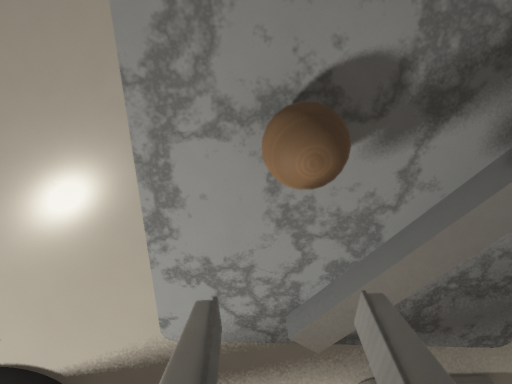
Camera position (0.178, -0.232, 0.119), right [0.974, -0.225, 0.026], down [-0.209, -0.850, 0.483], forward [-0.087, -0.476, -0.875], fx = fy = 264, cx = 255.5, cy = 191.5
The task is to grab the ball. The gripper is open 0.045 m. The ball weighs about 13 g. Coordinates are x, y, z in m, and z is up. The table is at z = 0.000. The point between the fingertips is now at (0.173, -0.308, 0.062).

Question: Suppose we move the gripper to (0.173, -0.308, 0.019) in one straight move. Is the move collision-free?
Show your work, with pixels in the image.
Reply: Path of the gripper's tip: (288, 309) to (276, 229)
Height above the table: 0.062 m to 0.019 m
Nothing is in the way.
Answer: Yes

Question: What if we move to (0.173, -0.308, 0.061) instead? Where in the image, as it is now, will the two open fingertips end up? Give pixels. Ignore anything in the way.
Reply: (220, 310) and (355, 304)

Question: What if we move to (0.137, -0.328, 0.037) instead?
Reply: (161, 304) and (260, 299)

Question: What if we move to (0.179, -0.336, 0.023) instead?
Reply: (253, 276) and (341, 273)

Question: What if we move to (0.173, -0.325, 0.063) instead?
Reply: (233, 343) and (359, 338)

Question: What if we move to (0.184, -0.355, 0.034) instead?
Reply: (273, 318) and (362, 314)

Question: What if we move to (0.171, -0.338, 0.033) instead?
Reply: (238, 299) and (332, 295)
